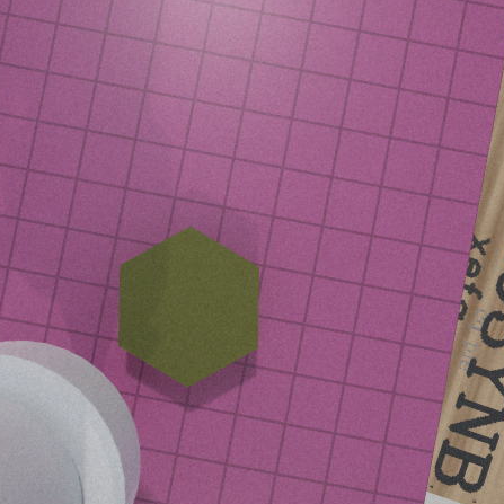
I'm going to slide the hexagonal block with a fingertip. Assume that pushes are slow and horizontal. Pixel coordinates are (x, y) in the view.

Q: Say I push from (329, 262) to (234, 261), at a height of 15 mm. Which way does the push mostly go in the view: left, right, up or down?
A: left

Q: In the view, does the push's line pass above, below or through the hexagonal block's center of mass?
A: Above it

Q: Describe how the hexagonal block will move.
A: It slides, and turns counterclockwise by about 10° (seen from above).
